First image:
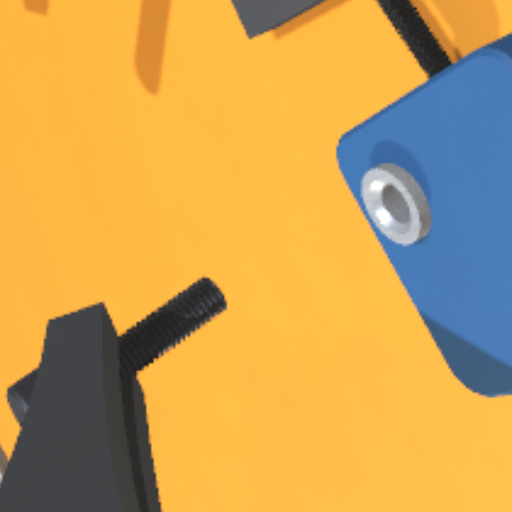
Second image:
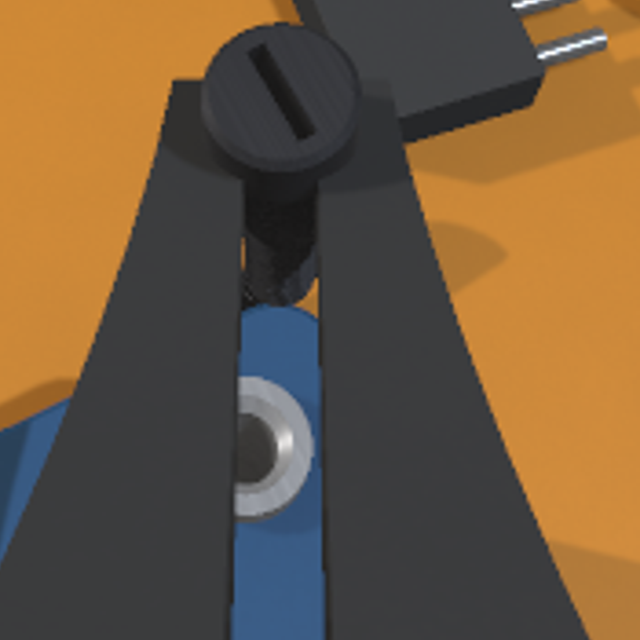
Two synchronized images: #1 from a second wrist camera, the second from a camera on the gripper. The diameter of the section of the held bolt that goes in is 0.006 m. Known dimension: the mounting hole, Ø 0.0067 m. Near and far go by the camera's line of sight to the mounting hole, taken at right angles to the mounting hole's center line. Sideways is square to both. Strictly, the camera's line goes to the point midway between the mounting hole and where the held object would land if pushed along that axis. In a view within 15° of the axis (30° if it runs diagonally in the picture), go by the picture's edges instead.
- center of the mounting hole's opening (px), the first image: [390, 206]
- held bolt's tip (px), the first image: [214, 293]
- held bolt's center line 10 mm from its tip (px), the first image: [161, 330]
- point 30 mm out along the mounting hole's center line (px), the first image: [234, 289]
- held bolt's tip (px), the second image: [280, 273]
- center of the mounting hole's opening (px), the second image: [245, 443]
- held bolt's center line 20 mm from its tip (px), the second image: [280, 171]
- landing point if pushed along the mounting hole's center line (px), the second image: [239, 415]
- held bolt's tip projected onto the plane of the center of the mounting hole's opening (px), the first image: [379, 206]
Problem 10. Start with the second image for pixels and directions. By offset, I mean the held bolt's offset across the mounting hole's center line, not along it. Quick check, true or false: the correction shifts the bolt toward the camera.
True
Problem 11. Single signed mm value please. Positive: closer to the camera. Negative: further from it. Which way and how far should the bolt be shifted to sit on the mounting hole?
2
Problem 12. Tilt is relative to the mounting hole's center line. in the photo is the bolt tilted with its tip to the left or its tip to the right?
right
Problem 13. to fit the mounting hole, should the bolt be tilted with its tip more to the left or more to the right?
left
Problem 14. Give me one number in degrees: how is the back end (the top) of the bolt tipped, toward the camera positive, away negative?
+4°
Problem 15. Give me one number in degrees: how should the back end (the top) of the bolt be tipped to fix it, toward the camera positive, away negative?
-4°
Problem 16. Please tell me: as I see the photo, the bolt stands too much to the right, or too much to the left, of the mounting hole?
Too much to the left
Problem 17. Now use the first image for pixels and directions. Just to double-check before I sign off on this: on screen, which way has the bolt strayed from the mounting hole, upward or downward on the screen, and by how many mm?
Upward, 1 mm
